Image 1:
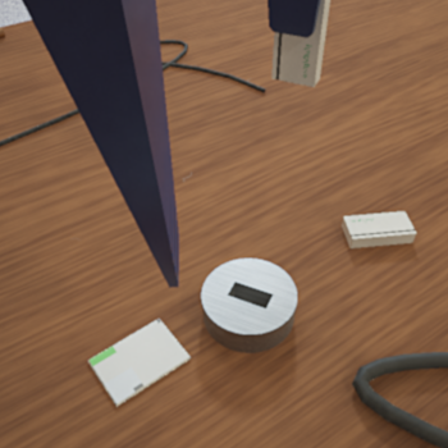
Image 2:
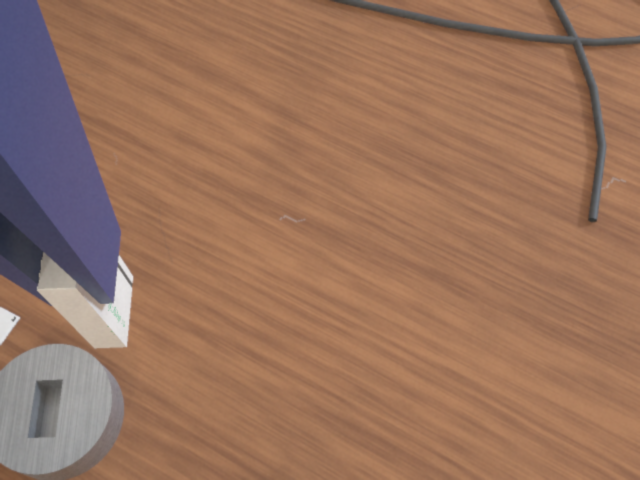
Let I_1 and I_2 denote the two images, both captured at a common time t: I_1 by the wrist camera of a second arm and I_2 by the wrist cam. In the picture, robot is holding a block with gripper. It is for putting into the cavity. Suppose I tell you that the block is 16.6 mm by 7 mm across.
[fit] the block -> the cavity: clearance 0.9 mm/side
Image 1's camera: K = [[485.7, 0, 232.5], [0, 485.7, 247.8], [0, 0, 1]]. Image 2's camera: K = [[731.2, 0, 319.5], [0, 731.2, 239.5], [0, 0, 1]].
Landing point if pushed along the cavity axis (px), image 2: (183, 398)

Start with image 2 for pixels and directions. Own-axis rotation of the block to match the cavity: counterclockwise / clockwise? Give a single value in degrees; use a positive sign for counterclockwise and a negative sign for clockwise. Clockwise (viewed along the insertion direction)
-0.2
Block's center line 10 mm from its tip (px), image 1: (298, 52)
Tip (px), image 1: (295, 79)
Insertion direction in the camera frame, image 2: [0.03, 0.44, 0.90]
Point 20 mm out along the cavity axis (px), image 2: (20, 392)
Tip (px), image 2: (114, 311)
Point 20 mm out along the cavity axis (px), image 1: (251, 264)
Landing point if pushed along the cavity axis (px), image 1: (281, 229)

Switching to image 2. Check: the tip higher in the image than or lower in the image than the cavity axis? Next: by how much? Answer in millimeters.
3 mm higher

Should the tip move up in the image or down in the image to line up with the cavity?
Down
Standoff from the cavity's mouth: 79 mm
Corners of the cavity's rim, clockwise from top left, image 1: (234, 281), (273, 294), (266, 309), (226, 295)
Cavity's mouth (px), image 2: (45, 408)
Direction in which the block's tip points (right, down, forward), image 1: [0.00, 0.69, 0.73]
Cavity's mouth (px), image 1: (250, 294)

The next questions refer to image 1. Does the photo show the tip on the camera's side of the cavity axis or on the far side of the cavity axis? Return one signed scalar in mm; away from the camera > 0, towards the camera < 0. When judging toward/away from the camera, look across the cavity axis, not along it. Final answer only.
42

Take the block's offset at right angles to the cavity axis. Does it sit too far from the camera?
Yes.
